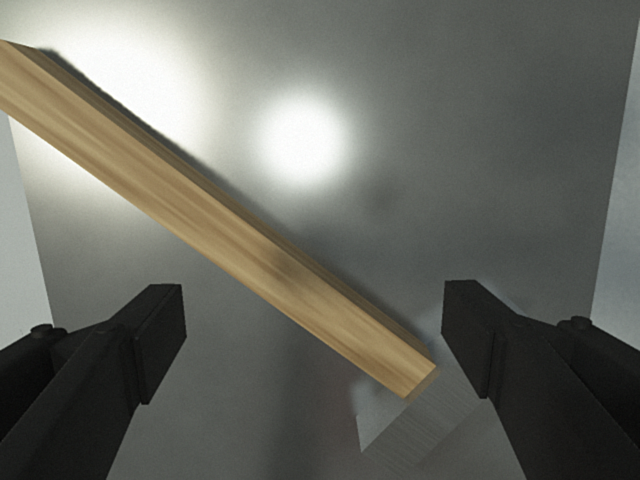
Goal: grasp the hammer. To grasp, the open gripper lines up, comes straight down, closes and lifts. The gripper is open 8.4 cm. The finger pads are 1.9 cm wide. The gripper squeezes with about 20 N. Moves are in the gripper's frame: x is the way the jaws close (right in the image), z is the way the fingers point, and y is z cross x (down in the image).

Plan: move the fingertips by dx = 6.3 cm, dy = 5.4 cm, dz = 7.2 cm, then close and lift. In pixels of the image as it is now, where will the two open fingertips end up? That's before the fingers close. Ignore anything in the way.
[354, 344] and [513, 342]

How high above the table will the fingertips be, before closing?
1.6 cm

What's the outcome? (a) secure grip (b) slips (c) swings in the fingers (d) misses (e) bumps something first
e

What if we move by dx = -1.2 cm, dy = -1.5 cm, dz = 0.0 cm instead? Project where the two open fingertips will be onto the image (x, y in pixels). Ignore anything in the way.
[141, 266] and [408, 263]

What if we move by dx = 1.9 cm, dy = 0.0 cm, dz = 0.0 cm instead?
[243, 310] and [500, 306]

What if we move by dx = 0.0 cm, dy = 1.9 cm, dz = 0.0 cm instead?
[189, 361] and [438, 357]
